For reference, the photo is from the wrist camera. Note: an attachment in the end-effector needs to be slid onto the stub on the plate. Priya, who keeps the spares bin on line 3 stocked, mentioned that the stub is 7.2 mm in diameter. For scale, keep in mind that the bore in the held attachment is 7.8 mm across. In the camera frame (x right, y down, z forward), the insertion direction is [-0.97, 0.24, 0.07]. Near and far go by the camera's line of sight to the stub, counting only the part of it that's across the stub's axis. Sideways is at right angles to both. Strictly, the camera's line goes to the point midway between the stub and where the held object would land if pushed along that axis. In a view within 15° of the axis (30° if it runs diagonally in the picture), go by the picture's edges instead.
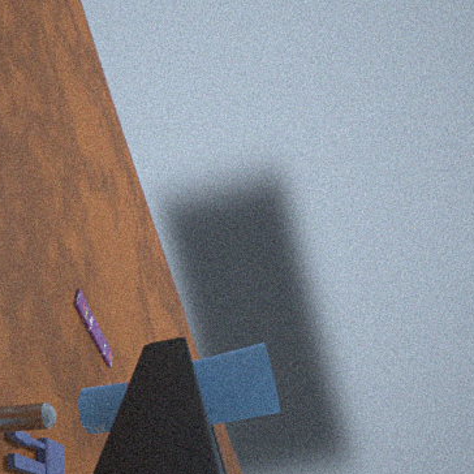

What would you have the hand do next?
It's lined up and straight, so push it straight on.
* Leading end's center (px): (87, 411)
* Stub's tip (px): (52, 415)
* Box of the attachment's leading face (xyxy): [77, 388, 95, 434]
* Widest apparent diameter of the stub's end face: 18 px
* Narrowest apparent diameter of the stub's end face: 8 px
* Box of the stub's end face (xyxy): [47, 406, 56, 424]
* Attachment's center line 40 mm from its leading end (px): (245, 383)
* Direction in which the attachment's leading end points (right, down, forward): [-0.97, 0.24, 0.07]
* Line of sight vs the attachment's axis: 69 deg
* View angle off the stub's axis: 65 deg
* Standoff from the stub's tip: 9.9 mm
